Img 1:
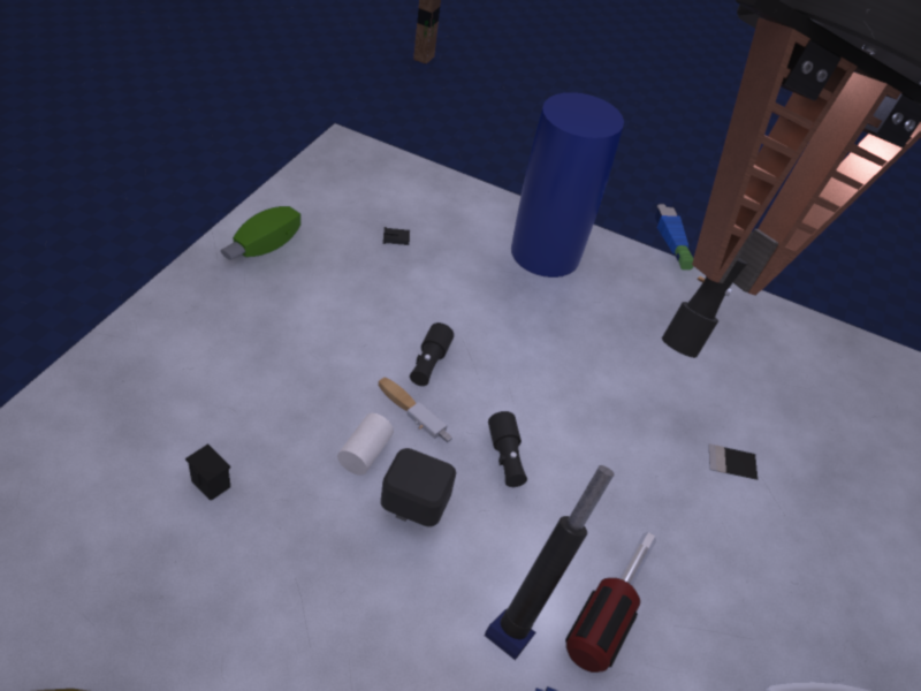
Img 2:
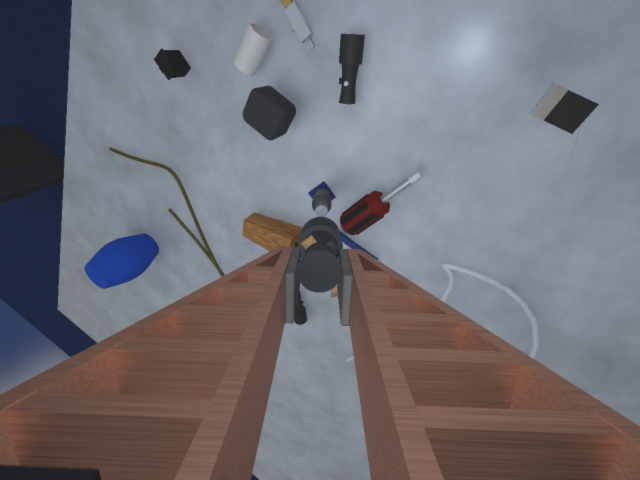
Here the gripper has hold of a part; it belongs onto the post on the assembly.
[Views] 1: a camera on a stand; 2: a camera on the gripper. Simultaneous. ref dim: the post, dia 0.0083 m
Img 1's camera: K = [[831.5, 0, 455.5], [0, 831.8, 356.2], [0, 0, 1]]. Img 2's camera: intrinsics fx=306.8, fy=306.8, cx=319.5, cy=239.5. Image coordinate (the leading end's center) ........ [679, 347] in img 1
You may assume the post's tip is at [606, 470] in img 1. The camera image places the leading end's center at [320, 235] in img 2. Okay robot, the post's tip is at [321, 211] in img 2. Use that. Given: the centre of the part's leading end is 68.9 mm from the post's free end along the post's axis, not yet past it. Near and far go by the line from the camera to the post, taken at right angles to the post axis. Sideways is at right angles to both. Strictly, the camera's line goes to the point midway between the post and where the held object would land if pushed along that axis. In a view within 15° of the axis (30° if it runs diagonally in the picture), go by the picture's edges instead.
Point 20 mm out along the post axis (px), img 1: [626, 436]
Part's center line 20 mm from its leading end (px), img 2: [320, 248]
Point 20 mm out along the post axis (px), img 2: [321, 216]
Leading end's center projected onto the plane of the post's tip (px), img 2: [321, 211]
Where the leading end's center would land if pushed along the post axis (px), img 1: [606, 470]
